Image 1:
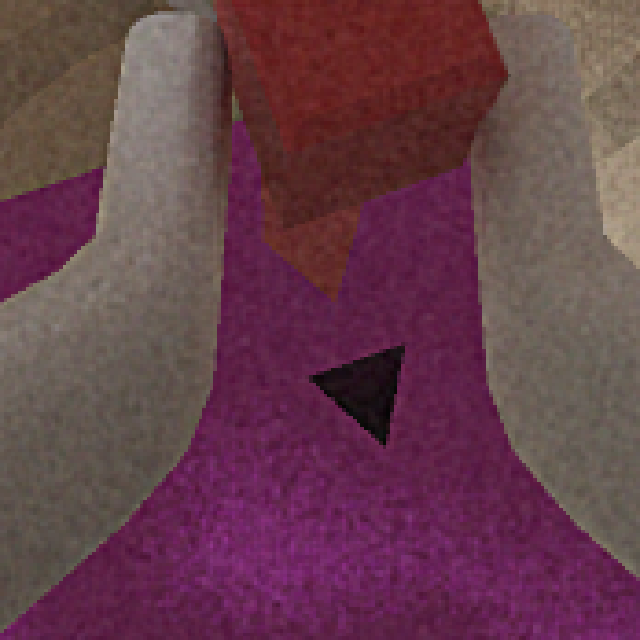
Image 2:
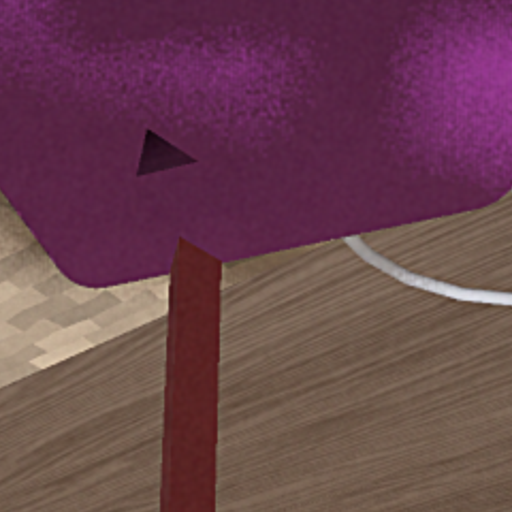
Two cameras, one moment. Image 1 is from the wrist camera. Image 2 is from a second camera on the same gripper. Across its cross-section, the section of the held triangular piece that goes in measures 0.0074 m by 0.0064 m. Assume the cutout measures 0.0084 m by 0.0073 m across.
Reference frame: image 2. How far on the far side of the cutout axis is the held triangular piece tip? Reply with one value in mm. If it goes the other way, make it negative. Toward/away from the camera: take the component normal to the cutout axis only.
10.1
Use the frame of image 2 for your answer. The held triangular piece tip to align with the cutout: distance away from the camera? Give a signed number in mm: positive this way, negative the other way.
-10.1
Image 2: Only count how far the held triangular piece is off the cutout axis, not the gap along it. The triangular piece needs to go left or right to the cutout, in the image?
Left
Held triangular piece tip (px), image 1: (316, 250)
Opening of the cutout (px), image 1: (366, 389)
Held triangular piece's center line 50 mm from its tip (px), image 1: (335, 136)
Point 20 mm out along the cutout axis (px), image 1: (368, 367)
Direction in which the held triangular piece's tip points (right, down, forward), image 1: [-0.04, 0.29, 0.96]
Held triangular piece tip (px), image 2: (190, 255)
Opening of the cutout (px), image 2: (160, 156)
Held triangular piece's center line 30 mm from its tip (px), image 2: (182, 462)
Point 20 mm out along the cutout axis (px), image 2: (160, 297)
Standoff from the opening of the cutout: 6.9 mm
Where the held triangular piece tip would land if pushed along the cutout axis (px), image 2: (190, 210)
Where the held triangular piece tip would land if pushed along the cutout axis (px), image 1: (317, 262)
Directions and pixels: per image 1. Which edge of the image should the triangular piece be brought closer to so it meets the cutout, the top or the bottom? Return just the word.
bottom
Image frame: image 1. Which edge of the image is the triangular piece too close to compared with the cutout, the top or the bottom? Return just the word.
top
